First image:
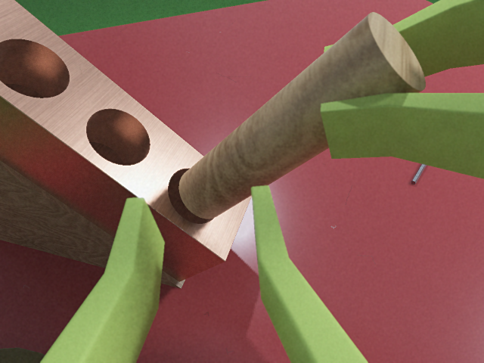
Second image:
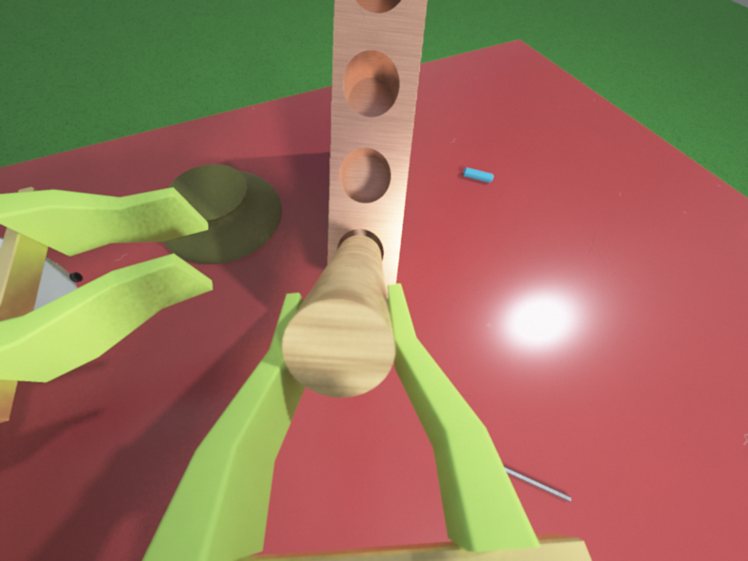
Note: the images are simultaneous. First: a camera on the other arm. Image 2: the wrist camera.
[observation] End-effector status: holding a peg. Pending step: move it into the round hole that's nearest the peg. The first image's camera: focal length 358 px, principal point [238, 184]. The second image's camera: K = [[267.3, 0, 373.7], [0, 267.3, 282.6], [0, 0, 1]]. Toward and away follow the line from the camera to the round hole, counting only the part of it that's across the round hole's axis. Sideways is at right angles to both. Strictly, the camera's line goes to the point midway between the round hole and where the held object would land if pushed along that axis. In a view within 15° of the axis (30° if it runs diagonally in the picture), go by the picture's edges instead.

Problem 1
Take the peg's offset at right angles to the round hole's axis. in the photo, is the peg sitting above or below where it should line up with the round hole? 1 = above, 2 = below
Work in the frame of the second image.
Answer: 2
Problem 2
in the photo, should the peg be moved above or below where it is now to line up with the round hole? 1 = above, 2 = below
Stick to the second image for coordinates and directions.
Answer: 1
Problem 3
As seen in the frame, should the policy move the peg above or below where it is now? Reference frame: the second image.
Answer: Above
